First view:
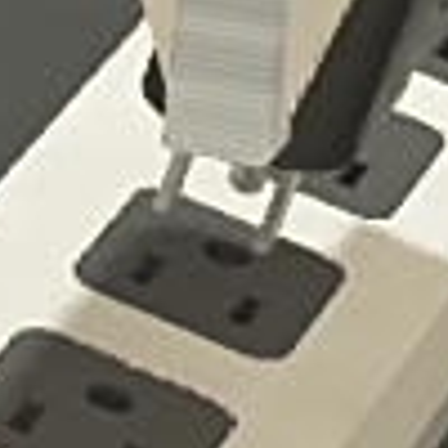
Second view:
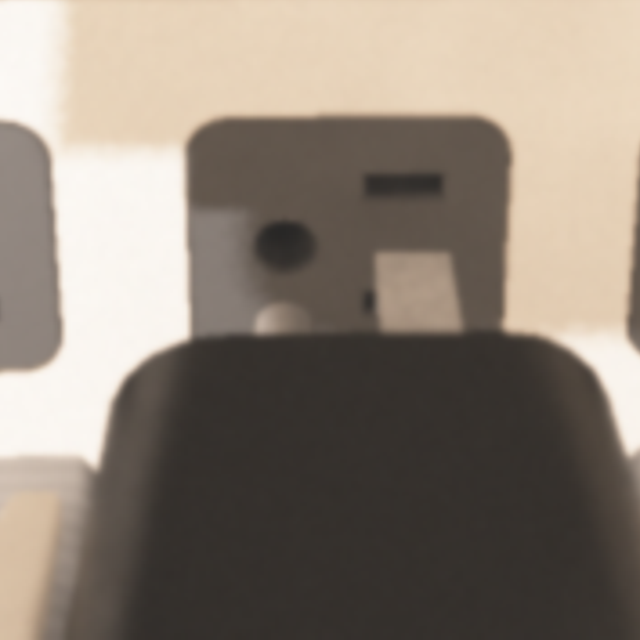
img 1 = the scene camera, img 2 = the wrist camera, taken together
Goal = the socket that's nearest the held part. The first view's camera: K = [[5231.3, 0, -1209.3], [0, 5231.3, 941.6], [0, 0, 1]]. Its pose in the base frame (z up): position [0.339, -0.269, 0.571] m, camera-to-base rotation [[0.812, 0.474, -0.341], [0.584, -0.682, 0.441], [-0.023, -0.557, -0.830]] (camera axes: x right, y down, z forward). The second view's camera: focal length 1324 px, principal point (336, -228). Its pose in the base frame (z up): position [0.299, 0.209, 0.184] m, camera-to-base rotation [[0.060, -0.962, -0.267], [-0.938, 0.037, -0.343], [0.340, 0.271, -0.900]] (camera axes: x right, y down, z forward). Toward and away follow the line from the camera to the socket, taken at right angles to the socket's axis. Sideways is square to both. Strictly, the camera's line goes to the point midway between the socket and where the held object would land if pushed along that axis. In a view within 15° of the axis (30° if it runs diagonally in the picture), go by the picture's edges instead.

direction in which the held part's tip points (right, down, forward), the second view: [-0.03, -0.29, 0.96]
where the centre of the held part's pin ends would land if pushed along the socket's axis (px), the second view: (347, 253)
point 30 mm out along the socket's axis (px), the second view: (361, 509)
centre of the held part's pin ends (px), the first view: (228, 205)

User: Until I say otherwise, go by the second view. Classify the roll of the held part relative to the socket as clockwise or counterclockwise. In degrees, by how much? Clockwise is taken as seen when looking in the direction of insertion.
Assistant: 0 deg
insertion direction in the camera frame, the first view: [-0.15, 0.75, 0.64]
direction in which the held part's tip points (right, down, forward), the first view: [-0.15, 0.75, 0.64]
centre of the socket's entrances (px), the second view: (347, 246)

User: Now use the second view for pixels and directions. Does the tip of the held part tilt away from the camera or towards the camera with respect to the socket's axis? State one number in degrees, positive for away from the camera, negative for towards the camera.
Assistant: 0
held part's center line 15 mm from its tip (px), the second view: (358, 455)
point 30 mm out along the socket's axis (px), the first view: (292, 59)

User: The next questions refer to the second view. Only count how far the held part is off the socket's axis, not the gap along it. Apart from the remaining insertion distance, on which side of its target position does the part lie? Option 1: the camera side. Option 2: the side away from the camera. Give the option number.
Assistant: 2

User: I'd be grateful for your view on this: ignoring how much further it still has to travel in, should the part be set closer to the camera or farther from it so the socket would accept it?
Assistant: closer
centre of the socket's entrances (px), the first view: (210, 272)
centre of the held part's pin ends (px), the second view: (351, 320)
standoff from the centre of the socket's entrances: 9.2 mm
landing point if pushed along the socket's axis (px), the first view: (204, 269)

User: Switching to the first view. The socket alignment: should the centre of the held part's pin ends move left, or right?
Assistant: right

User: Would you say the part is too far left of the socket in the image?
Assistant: Yes
